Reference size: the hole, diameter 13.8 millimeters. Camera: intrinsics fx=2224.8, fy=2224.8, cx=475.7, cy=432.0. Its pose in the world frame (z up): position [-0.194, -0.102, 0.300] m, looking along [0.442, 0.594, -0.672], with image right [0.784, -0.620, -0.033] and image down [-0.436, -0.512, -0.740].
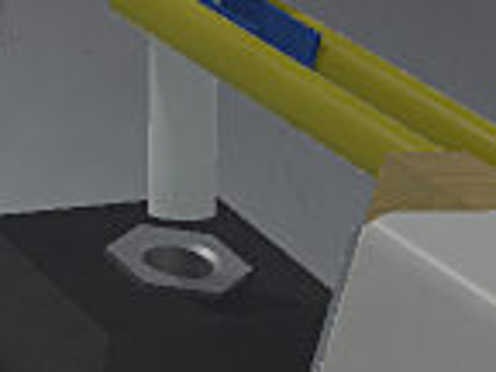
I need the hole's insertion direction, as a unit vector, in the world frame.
[-0.35, 0.00, -0.94]
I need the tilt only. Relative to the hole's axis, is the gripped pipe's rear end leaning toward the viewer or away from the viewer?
away
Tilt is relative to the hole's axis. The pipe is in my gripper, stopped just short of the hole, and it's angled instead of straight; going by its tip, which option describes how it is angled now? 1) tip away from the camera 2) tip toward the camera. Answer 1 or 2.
2
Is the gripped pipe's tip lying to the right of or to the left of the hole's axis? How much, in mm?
1.3 mm left
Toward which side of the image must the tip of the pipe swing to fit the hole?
Left
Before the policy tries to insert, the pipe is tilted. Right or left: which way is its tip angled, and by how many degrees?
Right, 10 degrees
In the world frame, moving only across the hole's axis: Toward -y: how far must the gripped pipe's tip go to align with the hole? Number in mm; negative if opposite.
-4.4
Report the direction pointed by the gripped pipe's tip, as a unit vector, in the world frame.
[-0.32, -0.27, -0.91]
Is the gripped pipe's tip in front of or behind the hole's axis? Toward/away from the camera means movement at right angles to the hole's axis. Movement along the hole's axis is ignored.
in front
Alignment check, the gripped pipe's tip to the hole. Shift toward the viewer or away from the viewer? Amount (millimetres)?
6.6 mm away
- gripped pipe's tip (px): [181, 212]
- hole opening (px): [179, 258]
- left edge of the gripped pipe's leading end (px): [147, 211]
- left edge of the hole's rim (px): [143, 250]
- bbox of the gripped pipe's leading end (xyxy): [147, 205, 214, 220]
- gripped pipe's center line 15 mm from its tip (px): [182, 131]
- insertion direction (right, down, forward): [-0.24, 0.85, 0.48]
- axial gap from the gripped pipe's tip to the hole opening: 12.3 mm
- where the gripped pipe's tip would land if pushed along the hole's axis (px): [169, 271]
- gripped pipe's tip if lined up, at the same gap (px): [191, 199]
